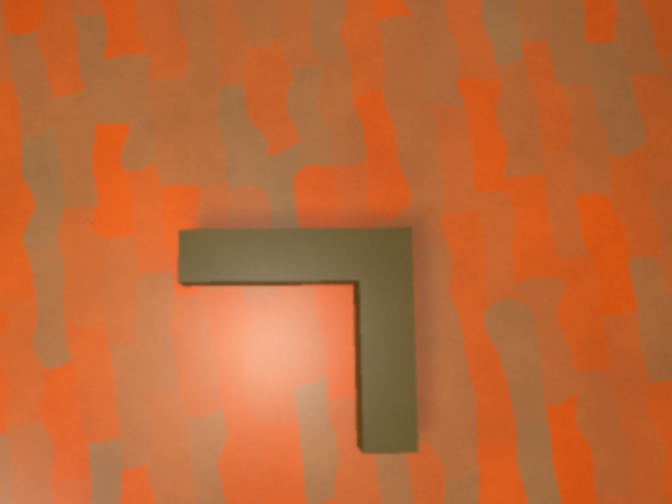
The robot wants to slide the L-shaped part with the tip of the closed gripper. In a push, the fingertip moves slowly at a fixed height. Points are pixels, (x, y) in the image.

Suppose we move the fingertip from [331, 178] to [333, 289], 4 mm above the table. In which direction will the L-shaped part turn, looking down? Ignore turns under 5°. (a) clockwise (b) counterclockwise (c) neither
c
